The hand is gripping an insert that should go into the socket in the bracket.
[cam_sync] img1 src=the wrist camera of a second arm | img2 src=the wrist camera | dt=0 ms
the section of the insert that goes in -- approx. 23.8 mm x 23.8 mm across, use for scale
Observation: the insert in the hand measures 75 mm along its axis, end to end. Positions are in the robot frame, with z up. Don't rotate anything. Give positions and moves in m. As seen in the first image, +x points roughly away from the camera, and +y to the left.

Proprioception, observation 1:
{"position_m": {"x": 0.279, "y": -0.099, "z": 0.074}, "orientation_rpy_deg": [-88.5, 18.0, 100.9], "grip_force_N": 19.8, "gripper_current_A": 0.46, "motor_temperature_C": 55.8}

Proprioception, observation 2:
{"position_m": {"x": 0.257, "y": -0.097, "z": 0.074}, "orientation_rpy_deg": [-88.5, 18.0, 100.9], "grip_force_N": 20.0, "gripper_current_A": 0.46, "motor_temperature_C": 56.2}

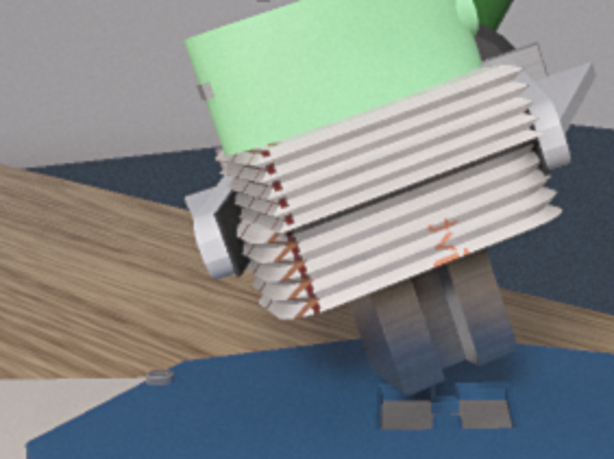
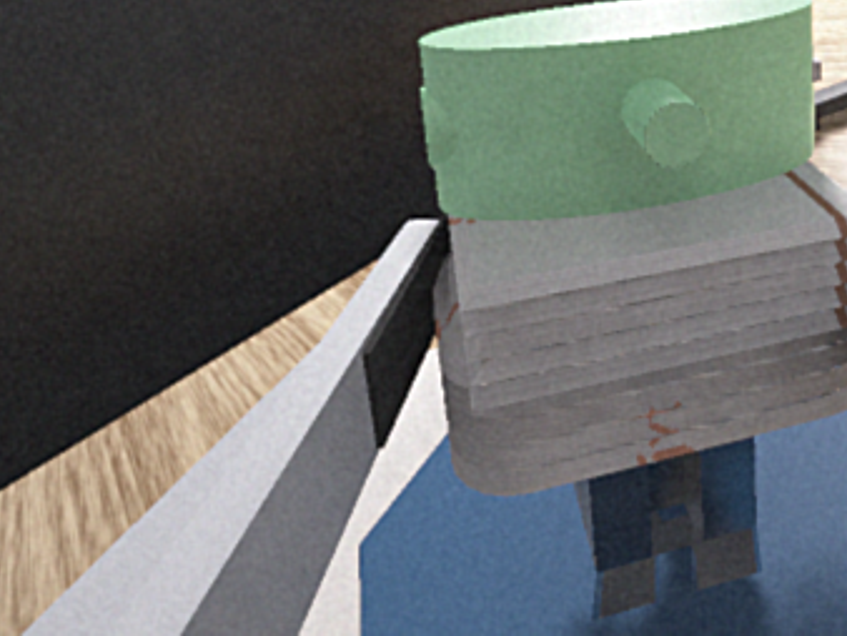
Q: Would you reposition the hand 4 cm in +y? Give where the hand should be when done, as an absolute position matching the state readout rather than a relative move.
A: {"x": 0.257, "y": -0.057, "z": 0.074}
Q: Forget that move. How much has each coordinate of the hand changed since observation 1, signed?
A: {"x": -0.022, "y": 0.002, "z": 0.000}
